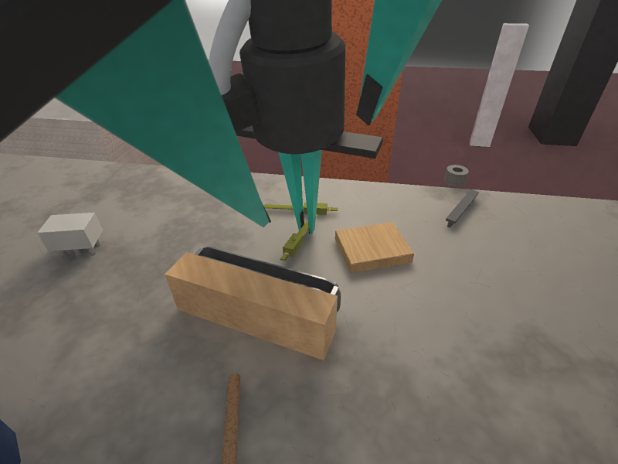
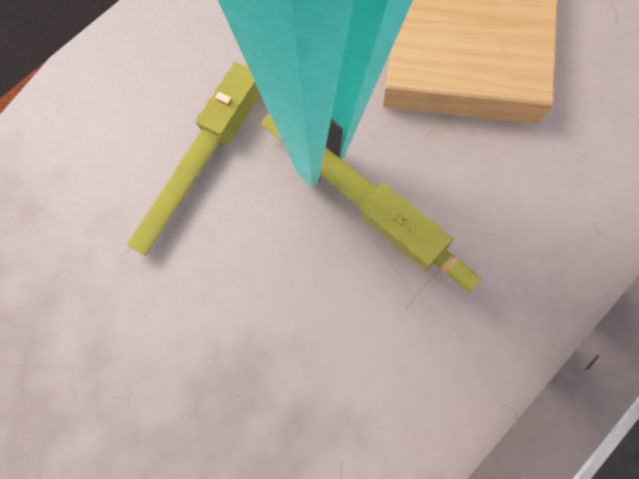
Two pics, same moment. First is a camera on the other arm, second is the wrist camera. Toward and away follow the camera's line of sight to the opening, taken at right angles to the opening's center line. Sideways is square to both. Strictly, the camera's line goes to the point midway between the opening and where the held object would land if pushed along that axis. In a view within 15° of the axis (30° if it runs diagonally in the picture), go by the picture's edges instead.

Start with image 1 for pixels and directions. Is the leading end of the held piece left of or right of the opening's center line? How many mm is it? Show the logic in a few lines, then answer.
Tip at [282, 259], opening at [270, 284]
Gap along the axis ≈ 29.4 mm
Pushed straight in, it lands at [266, 284]
Its miss has a component of 3.2 px left
Scale that way ≈ 1.32 px/mm
Offset = 3.2 / 1.32 = 2.4 mm
Answer: left, 2.4 mm
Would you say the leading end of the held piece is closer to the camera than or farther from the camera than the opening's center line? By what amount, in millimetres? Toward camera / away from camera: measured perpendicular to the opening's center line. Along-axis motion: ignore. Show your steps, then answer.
Image 1: tip at [282, 259], opening at [270, 284]
Image 2: tip at [475, 285], opening at [592, 362]
Let g be the gap along the axis, d the offset away from image 1's camera, and s the offset to the right in image 1
s ≈ -2.4 mm
In image 1 it looks 22.0 mm out along the axis: 0.81 g - 0.59 d = 22.0
In image 2 it looks 27.7 mm out along the axis: 0.94 g + 0.23 d + 0.24 s = 27.7
Solving: g = 29.3 mm, d = 3.0 mm
Answer: farther, 3.0 mm
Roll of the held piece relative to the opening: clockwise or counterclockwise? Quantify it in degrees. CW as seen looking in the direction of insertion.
clockwise, 3 deg
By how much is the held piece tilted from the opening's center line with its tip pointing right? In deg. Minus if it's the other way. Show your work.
Tip at [282, 259]
50 mm back along its center line: [305, 228]
If it were straight, that would be at [305, 225]
The difference has a component of 1.6 px right
At about 1.08 px/mm, that's 1.6 / 1.08 = 1.5 mm
Its back end leans asin(1.5 / 50) = 2° that way, so its tip points left
Answer: -2
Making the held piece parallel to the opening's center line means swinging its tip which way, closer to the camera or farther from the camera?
farther
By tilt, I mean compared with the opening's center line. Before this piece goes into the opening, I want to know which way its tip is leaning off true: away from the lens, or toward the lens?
Toward the lens
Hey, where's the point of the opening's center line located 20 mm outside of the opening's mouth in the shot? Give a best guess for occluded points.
[281, 267]
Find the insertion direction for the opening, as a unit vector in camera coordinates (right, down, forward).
[-0.37, 0.58, -0.72]
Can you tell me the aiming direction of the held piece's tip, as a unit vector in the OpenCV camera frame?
[-0.37, 0.52, -0.77]
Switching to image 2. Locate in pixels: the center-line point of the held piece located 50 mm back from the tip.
[329, 165]
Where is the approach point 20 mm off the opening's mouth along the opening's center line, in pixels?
[519, 300]
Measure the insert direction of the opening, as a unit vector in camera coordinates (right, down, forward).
[0.71, 0.66, -0.24]
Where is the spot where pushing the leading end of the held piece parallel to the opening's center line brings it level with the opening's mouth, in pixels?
[579, 373]
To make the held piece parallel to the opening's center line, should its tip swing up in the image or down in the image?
down
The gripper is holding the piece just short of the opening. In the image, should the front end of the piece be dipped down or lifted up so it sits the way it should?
down
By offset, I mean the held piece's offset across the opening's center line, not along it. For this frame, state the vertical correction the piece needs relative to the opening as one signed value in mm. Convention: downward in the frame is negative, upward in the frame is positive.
+3.8 mm
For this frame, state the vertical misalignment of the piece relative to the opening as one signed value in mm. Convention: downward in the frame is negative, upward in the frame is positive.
-3.8 mm
